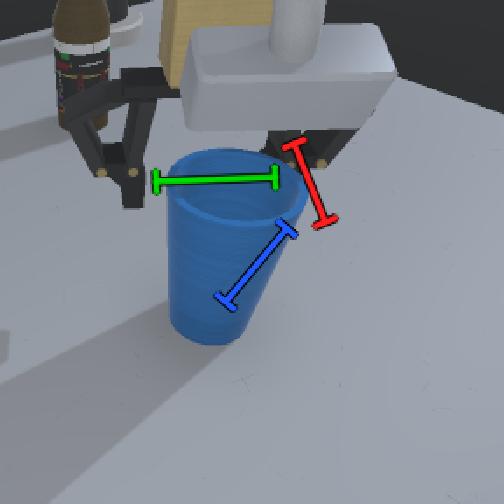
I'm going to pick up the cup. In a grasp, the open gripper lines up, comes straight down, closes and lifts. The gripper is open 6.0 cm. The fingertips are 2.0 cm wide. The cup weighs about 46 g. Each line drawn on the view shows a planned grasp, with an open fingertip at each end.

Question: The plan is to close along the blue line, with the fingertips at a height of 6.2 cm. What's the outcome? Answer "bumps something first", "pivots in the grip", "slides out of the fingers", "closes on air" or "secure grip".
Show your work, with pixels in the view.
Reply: Open fingertips: (225, 302) and (286, 228)
Way in: a finger hits the cup at (305, 184).
Answer: bumps something first
